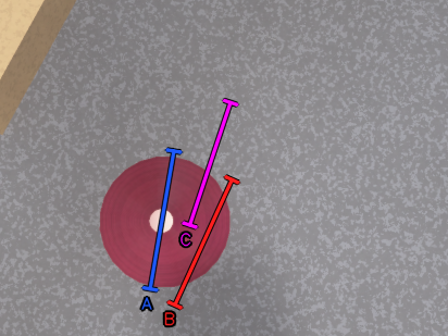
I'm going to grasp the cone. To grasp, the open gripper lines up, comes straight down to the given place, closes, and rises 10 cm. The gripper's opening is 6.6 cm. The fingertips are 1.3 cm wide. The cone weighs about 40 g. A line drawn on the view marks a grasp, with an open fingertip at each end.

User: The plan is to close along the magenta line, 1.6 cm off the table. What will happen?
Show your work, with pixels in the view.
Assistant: Open fingertips: (189, 225) and (230, 102)
Way in: a finger hits the cone at (175, 226).
Answer: A finger hits the cone on the way in.
